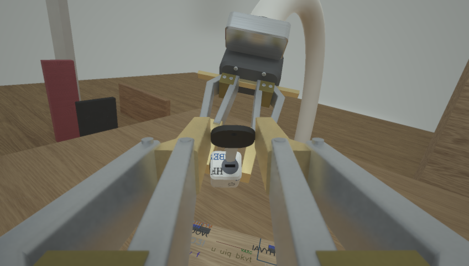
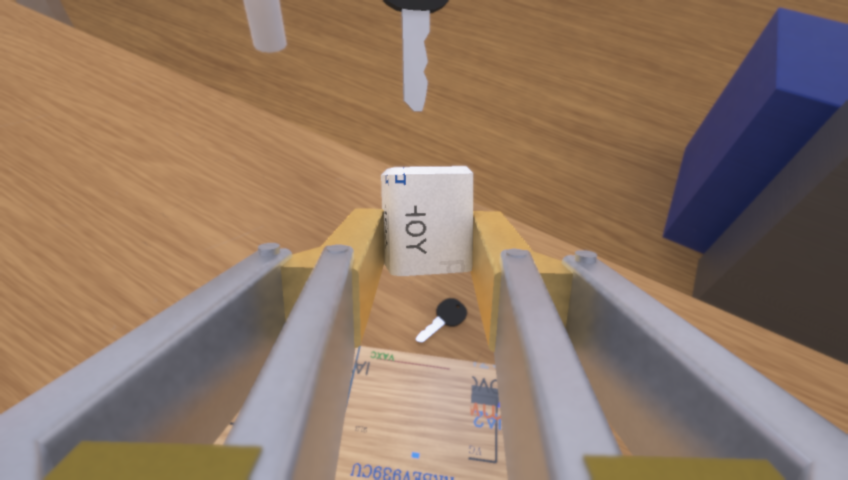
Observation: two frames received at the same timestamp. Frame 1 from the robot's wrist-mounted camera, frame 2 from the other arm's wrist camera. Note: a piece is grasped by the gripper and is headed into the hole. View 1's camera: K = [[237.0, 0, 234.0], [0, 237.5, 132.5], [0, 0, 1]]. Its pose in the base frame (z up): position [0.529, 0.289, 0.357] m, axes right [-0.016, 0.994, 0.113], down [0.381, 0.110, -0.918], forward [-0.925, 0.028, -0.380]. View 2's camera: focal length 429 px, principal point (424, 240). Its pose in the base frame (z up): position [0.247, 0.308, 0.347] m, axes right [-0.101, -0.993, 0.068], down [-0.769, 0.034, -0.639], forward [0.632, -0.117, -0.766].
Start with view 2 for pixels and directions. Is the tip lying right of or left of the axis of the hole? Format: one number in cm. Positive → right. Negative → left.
0.1
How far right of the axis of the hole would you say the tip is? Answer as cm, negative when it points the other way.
0.1
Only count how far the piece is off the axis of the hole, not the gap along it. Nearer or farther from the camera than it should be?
farther
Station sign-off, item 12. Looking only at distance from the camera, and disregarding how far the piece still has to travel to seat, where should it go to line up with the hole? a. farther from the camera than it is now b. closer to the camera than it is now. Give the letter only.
b
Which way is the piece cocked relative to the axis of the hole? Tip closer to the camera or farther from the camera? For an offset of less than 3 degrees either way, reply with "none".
none
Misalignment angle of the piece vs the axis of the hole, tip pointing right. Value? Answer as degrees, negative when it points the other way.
0
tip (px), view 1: (229, 160)
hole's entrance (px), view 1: (230, 165)
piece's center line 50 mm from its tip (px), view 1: (233, 133)
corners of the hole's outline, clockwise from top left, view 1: (224, 164), (235, 164), (235, 167), (224, 167)
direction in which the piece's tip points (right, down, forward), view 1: [-0.07, 0.43, 0.90]
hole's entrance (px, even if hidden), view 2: (413, 168)
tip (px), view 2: (417, 111)
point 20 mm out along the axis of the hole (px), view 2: (412, 104)
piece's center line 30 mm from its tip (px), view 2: (415, 12)
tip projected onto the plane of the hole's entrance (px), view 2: (418, 168)
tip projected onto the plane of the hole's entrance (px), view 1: (228, 167)
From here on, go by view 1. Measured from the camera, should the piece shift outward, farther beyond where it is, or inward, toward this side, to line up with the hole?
Outward
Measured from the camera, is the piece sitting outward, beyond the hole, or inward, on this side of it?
Inward
